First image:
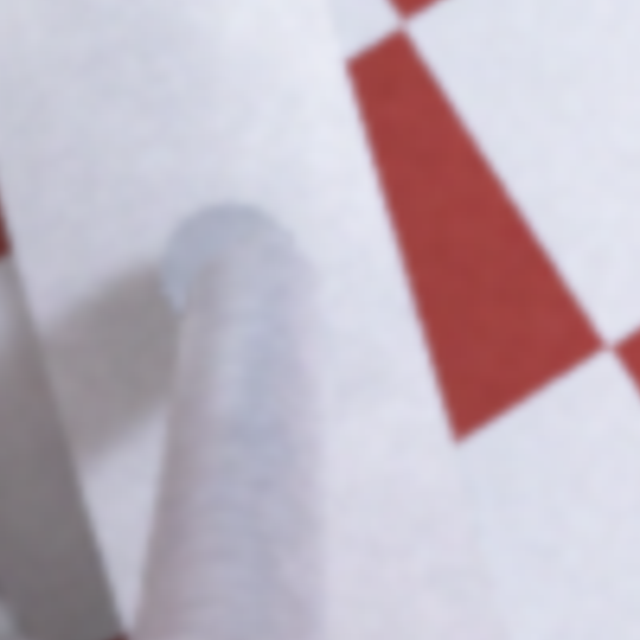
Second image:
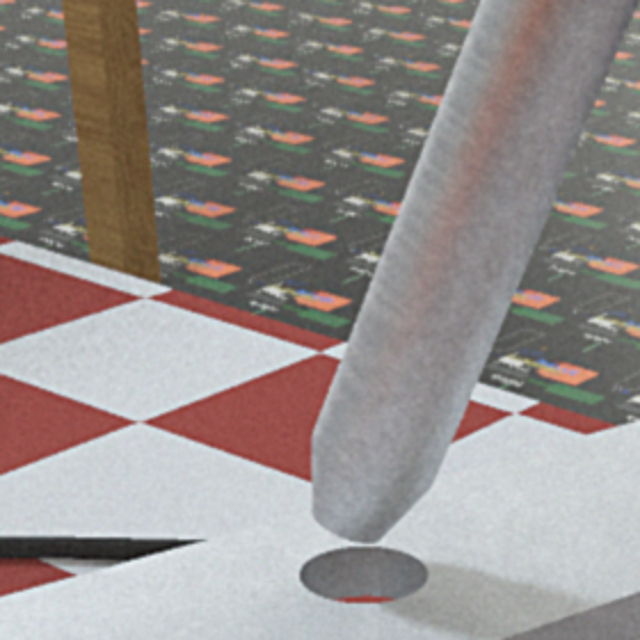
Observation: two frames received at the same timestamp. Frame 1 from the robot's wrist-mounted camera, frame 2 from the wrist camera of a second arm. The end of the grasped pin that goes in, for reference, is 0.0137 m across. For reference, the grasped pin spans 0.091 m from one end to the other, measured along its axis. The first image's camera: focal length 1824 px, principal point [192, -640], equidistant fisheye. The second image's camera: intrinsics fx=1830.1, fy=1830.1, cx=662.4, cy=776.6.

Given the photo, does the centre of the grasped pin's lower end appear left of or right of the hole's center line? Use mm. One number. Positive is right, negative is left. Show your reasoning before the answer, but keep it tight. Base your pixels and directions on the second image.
Tip at [346, 524], hole at [364, 574]
Gap along the axis ≈ 4.7 mm
Pushed straight in, it lands at [348, 563]
Its miss has a component of 15.5 px left
Scale that way ≈ 9.22 px/mm
Offset = 15.5 / 9.22 = 1.7 mm
Final answer: -1.7

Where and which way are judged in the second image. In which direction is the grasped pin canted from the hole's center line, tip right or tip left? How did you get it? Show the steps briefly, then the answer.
Tip at [346, 524]
50 mm back along its center line: [526, 84]
If it were straight, that would be at [330, 40]
The difference has a component of 196.4 px right
At about 10.52 px/mm, that's 196.4 / 10.52 = 18.7 mm
Its back end leans asin(18.7 / 50) = 22° that way, so its tip points left
Final answer: left

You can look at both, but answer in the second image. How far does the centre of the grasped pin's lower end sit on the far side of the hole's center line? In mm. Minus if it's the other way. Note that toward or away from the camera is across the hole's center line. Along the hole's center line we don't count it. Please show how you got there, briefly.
Tip at [346, 524], hole at [364, 574]
Gap along the axis ≈ 4.7 mm
Pushed straight in, it lands at [348, 563]
Its miss has a component of 10.7 px away from the camera
Scale that way ≈ 4.1 px/mm
Offset = 10.7 / 4.1 = 2.6 mm
Final answer: 2.6

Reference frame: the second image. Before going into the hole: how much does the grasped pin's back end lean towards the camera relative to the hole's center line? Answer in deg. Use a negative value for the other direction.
-1
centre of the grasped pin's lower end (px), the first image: [262, 266]
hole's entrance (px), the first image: [229, 269]
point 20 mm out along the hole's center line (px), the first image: [241, 295]
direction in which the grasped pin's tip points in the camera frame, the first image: [0.07, 0.01, 1.00]
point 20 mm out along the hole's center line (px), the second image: [358, 400]
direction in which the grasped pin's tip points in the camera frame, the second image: [-0.42, 0.80, 0.43]
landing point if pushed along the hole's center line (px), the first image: [259, 261]

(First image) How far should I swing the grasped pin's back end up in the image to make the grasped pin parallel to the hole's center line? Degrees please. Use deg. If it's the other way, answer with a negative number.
21

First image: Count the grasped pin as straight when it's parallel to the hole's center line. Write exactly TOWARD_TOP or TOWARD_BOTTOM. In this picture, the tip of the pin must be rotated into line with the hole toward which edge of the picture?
TOWARD_BOTTOM
